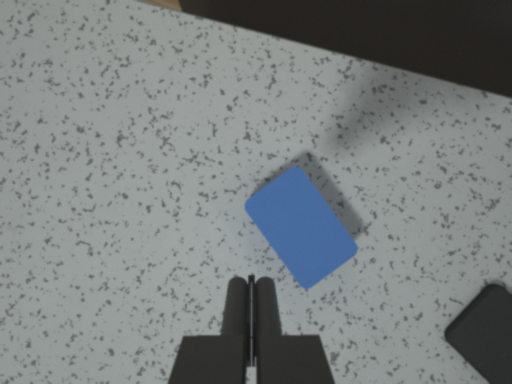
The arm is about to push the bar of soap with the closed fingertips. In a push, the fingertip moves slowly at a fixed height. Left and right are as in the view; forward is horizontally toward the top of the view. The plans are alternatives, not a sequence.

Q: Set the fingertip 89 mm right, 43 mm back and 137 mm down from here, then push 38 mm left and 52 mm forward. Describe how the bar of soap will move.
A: It slides along with almost no turn.

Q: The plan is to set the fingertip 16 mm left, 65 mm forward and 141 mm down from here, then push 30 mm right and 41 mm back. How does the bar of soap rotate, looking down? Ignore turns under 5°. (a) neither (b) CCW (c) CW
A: b

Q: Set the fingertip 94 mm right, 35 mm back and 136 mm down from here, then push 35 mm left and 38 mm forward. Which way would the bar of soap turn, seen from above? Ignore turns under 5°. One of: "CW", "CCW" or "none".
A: none

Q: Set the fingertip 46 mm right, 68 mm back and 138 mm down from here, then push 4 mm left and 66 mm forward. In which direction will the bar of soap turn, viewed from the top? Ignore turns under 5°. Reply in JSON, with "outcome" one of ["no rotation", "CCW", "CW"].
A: {"outcome": "no rotation"}

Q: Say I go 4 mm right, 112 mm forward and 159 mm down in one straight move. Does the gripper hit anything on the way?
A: Yes.

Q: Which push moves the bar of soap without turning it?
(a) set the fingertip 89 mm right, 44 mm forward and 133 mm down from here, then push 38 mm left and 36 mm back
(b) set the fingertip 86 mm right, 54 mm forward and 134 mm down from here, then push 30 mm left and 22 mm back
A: (b)

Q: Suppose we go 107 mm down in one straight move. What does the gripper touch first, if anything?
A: Nothing

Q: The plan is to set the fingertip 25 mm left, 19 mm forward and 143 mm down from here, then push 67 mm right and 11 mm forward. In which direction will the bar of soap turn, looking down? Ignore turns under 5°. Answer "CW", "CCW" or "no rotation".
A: CW

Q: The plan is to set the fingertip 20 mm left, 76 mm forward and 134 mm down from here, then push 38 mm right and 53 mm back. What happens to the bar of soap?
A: It slides, and turns counterclockwise by about 20° (seen from above).
